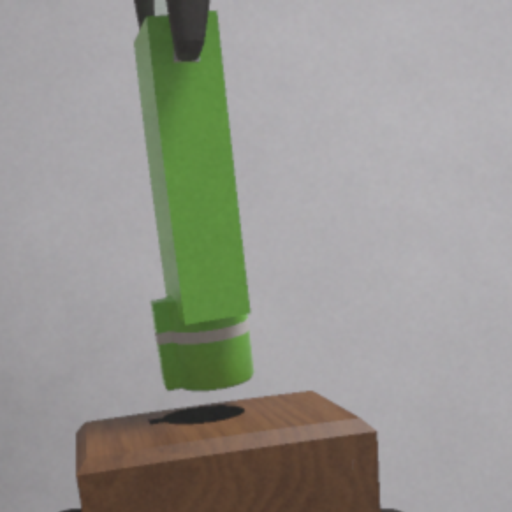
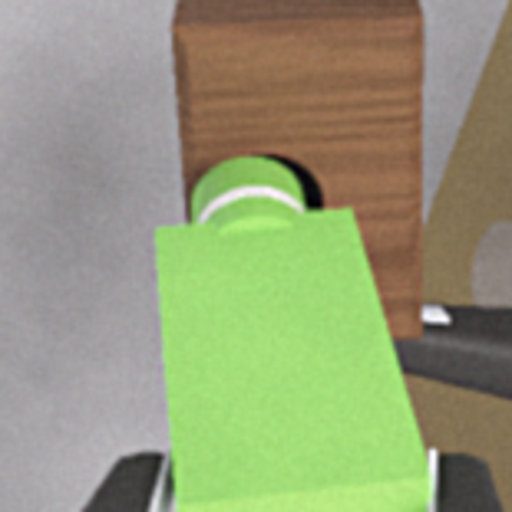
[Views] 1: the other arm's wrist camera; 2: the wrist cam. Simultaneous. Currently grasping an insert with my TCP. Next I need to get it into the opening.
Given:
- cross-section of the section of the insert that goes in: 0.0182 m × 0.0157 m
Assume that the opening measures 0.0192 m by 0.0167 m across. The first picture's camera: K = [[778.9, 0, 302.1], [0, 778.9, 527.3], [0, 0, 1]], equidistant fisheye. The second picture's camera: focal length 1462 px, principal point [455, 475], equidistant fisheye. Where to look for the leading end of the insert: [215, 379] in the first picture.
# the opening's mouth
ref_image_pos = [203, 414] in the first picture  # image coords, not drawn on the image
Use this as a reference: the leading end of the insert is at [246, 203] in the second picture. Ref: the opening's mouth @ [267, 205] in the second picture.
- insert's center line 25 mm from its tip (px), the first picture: [199, 256]
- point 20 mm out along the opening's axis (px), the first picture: [193, 314]
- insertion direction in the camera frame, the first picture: [0.07, 0.93, 0.36]
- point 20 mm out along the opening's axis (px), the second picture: [266, 272]
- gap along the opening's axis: 6.1 mm
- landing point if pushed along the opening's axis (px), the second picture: [247, 184]
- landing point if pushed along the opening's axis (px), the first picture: [218, 409]

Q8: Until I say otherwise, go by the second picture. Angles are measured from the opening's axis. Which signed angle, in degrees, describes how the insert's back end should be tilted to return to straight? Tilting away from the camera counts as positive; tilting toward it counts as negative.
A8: -3°

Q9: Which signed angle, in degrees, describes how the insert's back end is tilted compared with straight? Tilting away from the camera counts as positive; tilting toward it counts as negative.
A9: +3°

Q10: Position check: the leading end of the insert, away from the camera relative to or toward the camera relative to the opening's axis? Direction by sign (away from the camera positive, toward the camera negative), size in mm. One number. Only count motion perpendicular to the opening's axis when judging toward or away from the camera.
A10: -3.3

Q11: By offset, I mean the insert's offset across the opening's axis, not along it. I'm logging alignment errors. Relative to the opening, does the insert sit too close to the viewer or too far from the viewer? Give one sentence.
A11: It sits too close to the viewer.

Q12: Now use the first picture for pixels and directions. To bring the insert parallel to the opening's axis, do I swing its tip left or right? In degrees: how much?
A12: left, 2 deg
